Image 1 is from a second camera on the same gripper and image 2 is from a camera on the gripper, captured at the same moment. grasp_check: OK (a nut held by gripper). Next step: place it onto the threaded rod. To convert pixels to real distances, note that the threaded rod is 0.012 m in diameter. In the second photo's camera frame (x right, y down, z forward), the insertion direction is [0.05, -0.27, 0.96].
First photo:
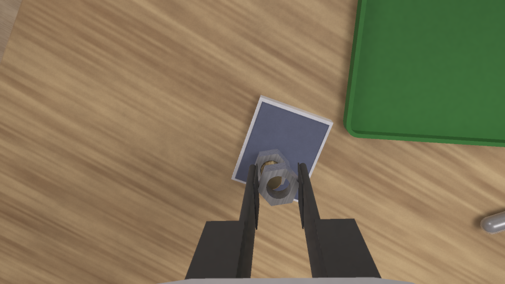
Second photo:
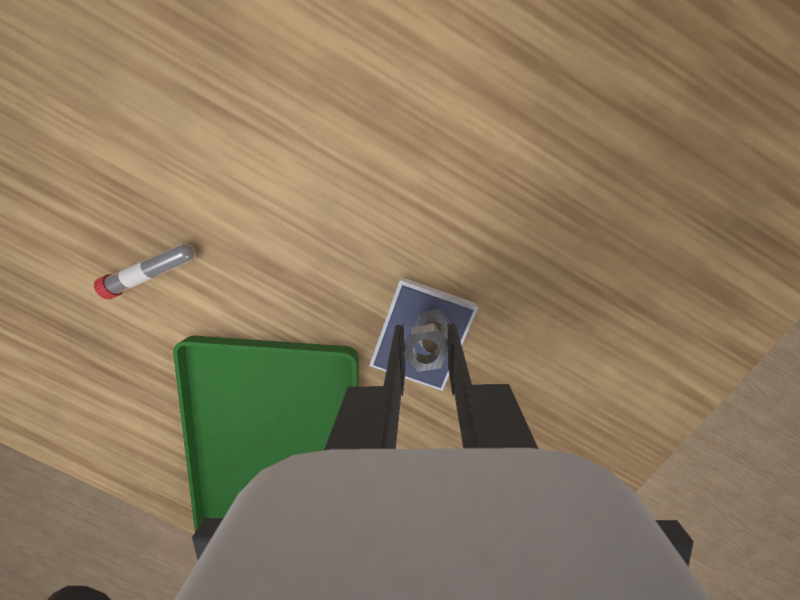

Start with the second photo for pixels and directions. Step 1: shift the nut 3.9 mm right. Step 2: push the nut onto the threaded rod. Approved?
Yes. It's already straight, so go ahead.
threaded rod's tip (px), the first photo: (270,180)
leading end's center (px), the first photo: (278,180)
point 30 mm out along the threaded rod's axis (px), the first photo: (270,204)
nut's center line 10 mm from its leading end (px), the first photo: (278,187)
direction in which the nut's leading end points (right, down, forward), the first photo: [0.05, -0.27, 0.96]
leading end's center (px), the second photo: (425,343)
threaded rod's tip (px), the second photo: (433,343)
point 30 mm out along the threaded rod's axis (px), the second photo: (435,370)
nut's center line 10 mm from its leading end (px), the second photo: (426,351)
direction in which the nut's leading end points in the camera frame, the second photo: [0.05, -0.27, 0.96]
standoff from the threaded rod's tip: 0.1 mm
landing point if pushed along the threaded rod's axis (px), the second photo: (425,343)
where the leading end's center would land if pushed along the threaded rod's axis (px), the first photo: (278,180)

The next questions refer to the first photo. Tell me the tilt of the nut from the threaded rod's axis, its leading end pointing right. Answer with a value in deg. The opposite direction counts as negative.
0

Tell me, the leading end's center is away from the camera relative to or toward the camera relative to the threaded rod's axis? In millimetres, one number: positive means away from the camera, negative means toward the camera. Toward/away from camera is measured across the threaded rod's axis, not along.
0.0
